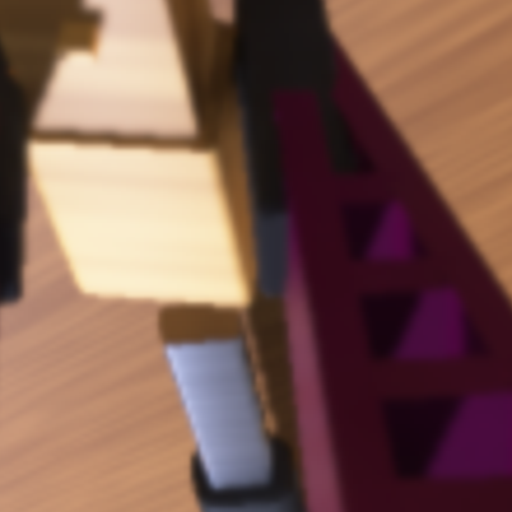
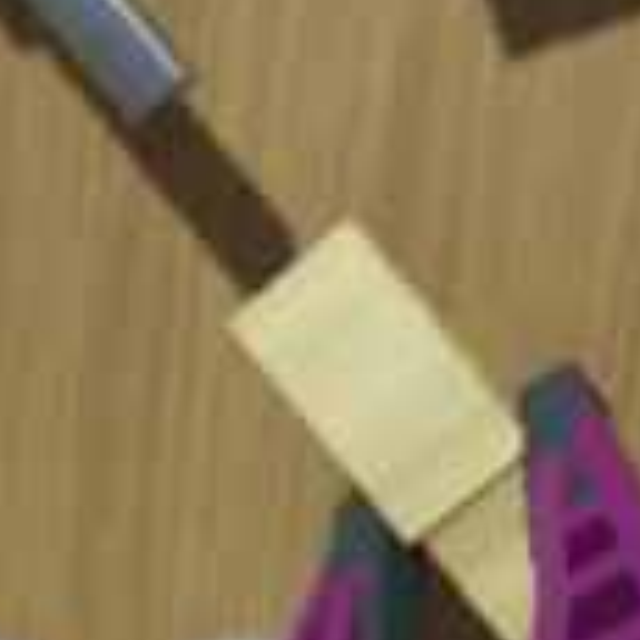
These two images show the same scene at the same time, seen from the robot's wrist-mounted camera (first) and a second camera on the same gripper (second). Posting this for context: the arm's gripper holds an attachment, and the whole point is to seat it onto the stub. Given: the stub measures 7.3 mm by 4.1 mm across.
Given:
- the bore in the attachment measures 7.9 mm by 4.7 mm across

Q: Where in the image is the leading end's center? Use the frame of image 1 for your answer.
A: (173, 240)
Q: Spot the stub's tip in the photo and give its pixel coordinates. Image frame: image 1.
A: (199, 322)
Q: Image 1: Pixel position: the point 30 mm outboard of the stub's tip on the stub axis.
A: (151, 159)
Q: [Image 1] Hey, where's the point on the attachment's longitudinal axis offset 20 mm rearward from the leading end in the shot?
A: (135, 112)
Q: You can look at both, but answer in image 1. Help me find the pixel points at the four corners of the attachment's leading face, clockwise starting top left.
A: (99, 177), (267, 187), (251, 308), (78, 294)
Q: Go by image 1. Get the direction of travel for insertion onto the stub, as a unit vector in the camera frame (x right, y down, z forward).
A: [0.17, 0.52, 0.84]
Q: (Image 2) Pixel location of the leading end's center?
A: (298, 274)
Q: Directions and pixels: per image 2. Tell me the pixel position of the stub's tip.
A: (168, 101)
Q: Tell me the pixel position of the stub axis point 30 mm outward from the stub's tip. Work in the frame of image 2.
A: (375, 352)
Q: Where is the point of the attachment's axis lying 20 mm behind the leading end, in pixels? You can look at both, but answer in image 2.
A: (442, 450)
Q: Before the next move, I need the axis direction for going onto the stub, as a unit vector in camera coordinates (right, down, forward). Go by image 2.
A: [-0.63, -0.77, -0.05]
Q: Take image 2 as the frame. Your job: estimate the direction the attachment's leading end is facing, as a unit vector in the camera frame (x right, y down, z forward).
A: [-0.63, -0.77, -0.05]
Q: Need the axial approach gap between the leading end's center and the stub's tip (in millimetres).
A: 20.5
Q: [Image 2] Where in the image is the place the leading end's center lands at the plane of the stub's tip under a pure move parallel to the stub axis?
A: (156, 103)
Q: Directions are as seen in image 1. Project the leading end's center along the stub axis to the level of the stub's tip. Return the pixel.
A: (203, 344)
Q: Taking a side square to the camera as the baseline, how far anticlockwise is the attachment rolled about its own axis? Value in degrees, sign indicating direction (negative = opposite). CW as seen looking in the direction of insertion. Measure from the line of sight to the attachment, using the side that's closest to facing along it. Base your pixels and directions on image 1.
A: -22.6
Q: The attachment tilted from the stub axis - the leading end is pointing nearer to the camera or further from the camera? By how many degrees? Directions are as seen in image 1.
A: 0.1 degrees nearer
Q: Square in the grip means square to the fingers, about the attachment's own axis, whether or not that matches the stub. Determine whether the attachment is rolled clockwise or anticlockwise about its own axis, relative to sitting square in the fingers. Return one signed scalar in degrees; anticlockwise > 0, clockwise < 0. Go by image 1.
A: -10.5
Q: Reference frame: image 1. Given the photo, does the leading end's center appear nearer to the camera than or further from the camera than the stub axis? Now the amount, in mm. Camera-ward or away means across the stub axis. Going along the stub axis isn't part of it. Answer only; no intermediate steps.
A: 2.1 mm nearer
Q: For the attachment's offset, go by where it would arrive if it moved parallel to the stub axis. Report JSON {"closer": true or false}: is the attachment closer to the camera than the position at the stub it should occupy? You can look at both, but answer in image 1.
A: {"closer": true}
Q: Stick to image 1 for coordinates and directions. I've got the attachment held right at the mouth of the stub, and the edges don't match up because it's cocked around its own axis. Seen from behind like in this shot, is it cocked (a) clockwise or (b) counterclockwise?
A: a
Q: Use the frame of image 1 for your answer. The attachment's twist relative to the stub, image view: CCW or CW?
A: CW
